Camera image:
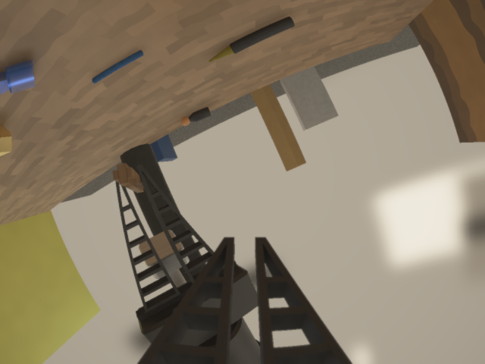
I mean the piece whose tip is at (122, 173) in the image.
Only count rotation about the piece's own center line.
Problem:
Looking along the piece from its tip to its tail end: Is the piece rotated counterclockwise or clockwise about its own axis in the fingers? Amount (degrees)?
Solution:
15° clockwise
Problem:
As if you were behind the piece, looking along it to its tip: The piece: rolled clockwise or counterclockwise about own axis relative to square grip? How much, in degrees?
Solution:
15° counterclockwise
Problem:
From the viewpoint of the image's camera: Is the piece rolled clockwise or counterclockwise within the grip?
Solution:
clockwise
